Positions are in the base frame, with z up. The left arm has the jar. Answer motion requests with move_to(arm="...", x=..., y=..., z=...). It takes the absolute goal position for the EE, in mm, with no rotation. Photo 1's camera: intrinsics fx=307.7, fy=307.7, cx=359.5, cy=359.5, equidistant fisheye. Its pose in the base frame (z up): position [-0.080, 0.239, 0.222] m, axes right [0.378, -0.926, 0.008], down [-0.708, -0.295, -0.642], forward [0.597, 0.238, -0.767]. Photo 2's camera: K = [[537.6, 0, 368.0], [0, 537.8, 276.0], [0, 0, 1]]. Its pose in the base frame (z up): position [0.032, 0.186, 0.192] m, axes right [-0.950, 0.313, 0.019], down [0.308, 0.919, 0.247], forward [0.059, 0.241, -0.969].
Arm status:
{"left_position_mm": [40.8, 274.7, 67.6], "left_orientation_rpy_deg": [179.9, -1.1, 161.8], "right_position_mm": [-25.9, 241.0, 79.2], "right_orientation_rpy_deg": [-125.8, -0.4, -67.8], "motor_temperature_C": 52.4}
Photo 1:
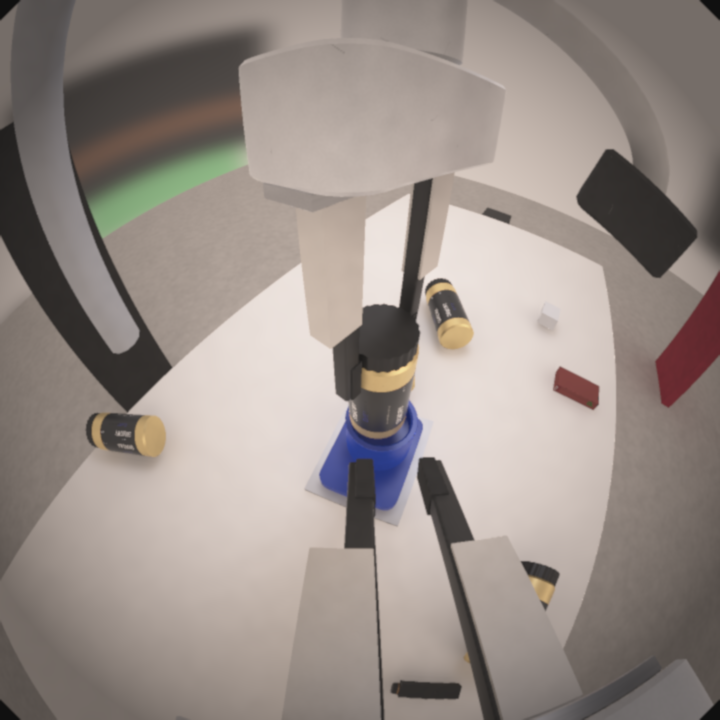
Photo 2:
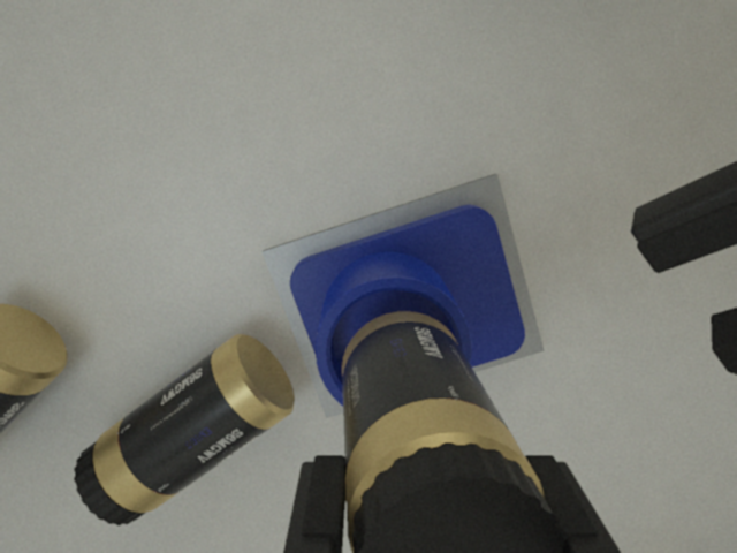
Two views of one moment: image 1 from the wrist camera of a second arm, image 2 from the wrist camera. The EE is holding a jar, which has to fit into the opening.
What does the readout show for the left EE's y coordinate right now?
274.7 mm
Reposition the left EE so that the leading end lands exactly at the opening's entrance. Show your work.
Now at [40.8, 274.7, 67.6]
Move by [1.5, -3.8, -6.5]
x: 40.8 + 1.5 = 42.3
y: 274.7 - 3.8 = 270.9
z: 67.6 - 6.5 = 61.1
=> move_to(arm="left", x=42.3, y=270.9, z=61.1)
